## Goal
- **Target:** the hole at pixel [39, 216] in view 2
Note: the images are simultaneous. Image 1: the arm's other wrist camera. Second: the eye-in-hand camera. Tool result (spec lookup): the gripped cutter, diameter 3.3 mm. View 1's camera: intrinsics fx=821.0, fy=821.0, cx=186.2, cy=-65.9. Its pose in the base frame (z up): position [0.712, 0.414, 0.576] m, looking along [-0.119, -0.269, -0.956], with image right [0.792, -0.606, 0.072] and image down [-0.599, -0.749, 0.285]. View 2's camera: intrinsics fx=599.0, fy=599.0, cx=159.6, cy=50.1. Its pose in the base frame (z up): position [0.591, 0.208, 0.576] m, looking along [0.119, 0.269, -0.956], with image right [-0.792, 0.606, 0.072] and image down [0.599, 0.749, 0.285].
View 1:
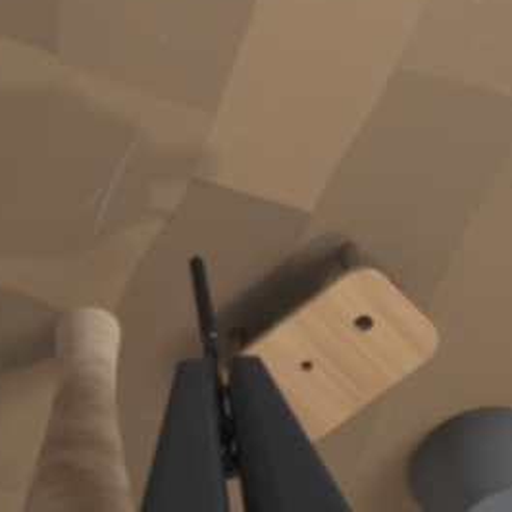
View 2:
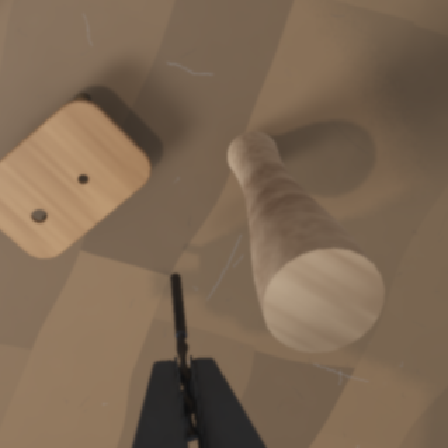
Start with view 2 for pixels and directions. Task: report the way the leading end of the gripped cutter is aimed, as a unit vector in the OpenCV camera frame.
[-0.04, -0.31, 0.95]
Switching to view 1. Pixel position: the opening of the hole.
(363, 323)
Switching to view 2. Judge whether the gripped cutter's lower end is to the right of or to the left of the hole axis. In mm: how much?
40.2 mm right
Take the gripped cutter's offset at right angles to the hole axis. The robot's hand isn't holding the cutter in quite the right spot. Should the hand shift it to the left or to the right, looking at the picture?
It should shift it to the left.
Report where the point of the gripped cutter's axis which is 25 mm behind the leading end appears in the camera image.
(181, 341)
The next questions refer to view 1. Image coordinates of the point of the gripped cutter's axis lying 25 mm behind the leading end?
(210, 346)
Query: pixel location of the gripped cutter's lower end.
(196, 261)
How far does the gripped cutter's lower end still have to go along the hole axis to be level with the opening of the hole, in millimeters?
2.3 mm
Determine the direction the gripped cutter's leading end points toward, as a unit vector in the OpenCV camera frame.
[-0.10, -0.26, 0.96]
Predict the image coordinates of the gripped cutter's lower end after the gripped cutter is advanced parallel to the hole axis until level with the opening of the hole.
(195, 255)
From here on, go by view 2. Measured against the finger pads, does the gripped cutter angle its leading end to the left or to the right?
right
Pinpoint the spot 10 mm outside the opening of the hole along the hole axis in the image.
(34, 236)
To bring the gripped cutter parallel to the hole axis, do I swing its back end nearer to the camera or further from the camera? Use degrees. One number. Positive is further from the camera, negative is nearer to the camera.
-1
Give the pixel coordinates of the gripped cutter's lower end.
(175, 277)
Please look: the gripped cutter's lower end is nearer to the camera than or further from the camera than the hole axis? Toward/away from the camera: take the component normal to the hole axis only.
further
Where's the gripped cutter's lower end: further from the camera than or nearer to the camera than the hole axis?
further
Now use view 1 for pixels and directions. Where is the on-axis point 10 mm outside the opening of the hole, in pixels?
(375, 356)
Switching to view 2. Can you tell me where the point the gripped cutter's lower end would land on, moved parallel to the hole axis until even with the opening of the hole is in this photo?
(174, 272)
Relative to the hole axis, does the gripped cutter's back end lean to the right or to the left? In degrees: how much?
2° left
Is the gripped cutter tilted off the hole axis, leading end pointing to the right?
yes
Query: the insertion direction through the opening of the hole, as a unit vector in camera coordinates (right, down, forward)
[-0.07, -0.28, 0.96]
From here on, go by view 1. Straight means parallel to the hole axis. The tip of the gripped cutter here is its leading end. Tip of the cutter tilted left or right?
Left
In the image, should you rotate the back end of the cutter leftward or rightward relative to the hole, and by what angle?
Leftward, 2°
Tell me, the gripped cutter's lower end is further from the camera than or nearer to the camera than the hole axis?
nearer
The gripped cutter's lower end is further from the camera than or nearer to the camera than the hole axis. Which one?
nearer
